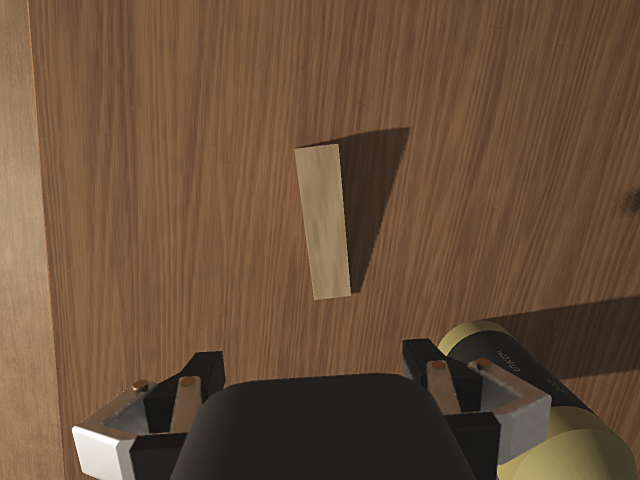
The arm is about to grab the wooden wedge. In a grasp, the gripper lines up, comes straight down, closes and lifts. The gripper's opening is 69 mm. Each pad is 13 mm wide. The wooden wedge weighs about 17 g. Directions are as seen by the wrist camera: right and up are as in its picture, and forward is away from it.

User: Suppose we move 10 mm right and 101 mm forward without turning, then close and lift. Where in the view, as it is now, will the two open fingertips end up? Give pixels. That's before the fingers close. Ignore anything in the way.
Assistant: (279, 314) and (384, 307)

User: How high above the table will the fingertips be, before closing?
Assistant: 8 mm

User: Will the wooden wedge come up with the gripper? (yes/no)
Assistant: no

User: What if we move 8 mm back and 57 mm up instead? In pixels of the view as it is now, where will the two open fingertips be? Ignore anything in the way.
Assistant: (218, 216) and (407, 206)

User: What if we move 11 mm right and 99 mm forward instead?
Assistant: (279, 315) and (386, 309)

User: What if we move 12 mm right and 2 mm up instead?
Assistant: (254, 360) and (432, 349)

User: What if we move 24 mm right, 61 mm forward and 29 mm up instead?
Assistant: (296, 275) and (422, 268)
